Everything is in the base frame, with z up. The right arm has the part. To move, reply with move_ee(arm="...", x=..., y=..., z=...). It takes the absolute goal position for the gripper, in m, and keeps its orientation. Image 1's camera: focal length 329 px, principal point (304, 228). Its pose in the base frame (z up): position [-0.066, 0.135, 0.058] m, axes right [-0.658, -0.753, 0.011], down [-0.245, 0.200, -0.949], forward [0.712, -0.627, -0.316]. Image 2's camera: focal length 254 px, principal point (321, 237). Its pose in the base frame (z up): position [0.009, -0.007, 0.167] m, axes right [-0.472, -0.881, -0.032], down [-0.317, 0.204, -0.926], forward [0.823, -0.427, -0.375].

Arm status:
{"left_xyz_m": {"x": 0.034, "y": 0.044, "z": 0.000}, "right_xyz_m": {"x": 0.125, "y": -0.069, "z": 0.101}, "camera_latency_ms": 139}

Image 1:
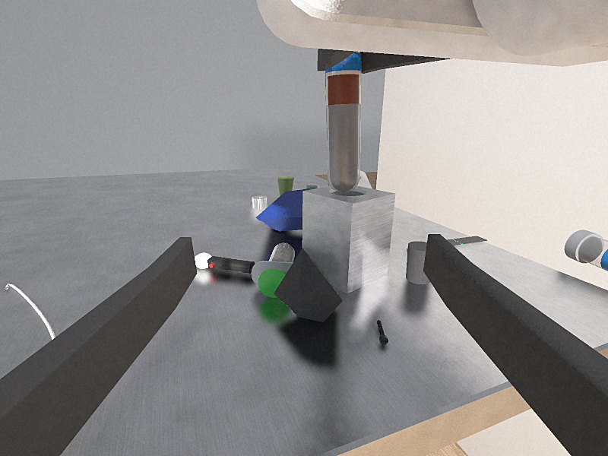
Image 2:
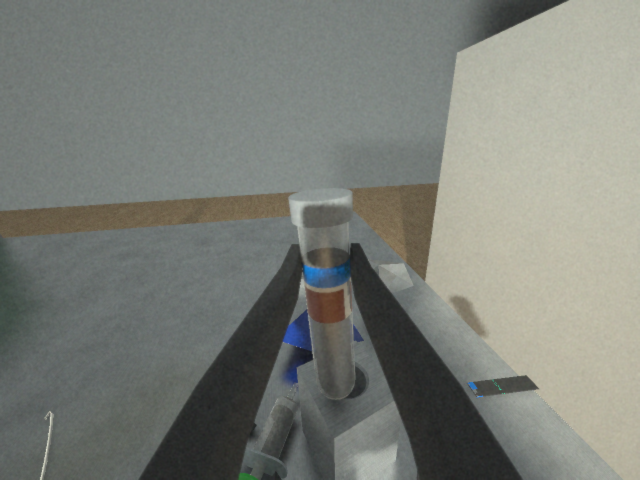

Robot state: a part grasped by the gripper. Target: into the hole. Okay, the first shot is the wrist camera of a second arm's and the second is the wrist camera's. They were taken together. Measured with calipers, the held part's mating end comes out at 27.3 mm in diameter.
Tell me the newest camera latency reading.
139 ms
